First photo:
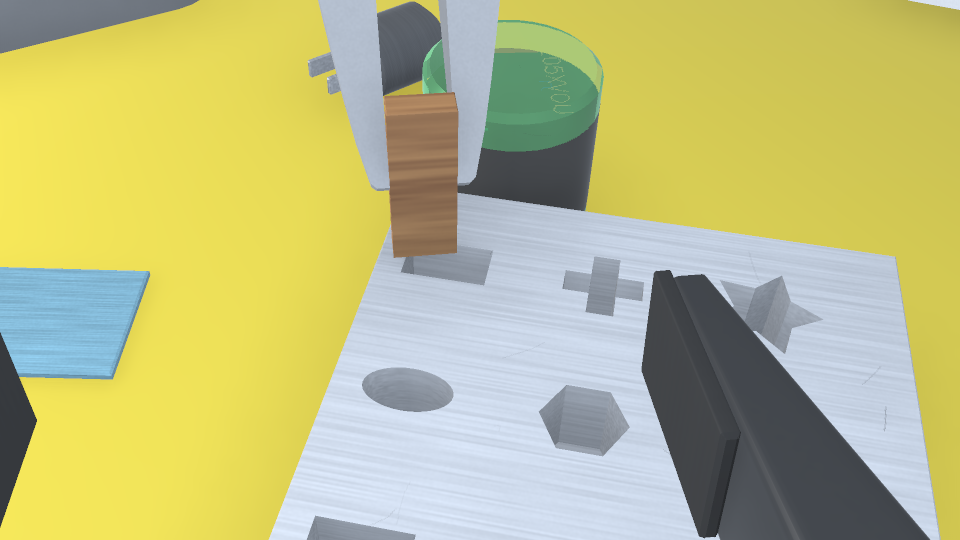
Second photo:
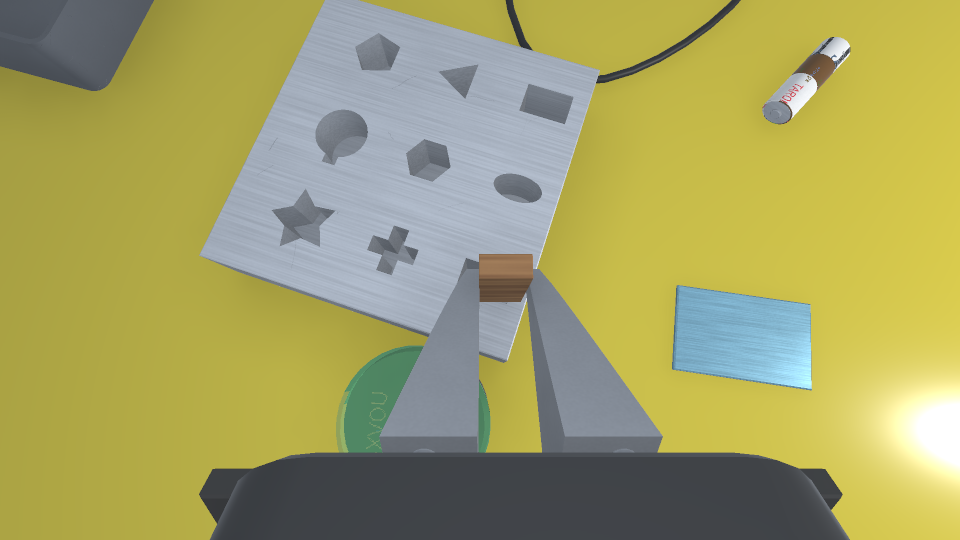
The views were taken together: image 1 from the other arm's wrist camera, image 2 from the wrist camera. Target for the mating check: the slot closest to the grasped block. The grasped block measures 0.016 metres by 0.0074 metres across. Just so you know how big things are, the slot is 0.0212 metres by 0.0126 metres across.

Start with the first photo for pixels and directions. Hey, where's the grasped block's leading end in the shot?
(424, 245)
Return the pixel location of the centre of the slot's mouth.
(447, 261)
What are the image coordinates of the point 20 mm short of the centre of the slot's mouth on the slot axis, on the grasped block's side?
(447, 201)
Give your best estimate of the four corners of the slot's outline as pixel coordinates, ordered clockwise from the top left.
(412, 238), (493, 250), (484, 285), (400, 272)
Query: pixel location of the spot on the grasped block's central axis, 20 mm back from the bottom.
(422, 185)
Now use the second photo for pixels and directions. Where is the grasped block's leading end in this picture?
(500, 292)
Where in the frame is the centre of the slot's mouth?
(486, 280)
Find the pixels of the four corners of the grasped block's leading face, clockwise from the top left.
(479, 283), (520, 283), (520, 301), (479, 301)
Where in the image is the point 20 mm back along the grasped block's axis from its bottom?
(502, 282)
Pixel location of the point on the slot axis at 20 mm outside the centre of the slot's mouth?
(486, 269)
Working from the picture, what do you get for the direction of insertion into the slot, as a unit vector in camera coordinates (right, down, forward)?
[0.00, 0.22, 0.98]
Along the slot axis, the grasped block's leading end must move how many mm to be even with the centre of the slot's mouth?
1.2 mm
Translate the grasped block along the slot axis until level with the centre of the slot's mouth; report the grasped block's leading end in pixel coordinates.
(499, 293)
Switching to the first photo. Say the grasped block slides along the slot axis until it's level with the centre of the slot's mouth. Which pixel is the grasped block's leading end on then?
(424, 249)
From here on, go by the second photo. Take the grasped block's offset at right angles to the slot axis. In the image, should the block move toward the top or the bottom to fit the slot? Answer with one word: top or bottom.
top
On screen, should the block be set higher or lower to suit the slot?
higher
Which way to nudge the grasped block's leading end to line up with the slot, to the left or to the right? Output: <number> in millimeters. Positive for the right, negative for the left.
-5.5
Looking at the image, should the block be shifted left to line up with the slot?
Yes
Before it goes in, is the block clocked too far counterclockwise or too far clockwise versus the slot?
counterclockwise
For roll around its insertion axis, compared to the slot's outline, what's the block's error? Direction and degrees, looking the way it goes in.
Counterclockwise 19°
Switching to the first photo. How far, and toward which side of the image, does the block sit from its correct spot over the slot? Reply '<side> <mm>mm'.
left 5.9mm
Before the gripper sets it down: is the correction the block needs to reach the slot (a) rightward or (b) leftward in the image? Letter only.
a
